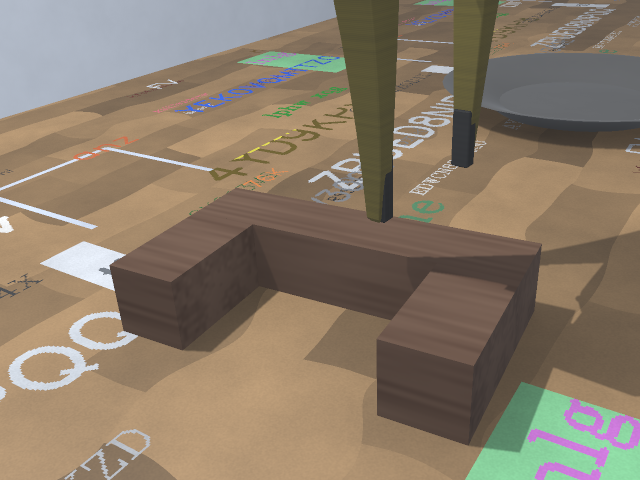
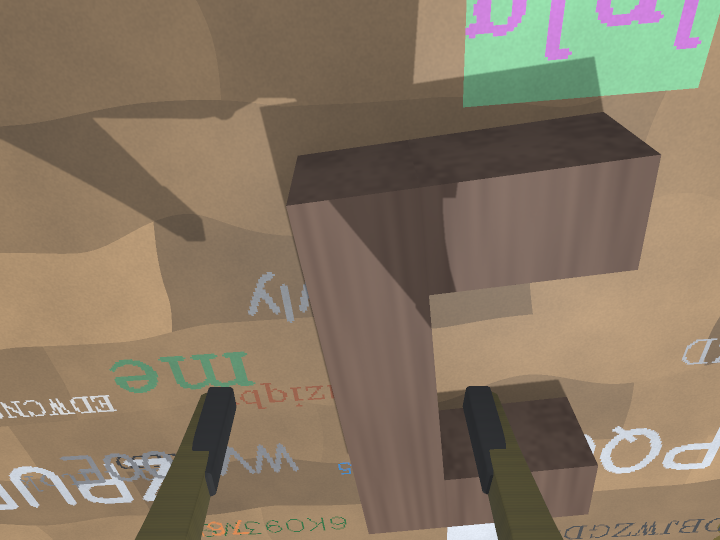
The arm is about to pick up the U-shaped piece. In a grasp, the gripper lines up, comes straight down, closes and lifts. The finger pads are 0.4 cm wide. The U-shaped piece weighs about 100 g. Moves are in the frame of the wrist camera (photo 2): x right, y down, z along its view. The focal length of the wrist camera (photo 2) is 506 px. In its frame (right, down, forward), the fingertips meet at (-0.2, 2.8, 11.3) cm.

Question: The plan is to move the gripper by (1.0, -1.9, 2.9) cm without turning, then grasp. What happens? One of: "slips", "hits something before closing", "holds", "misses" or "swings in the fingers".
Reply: holds
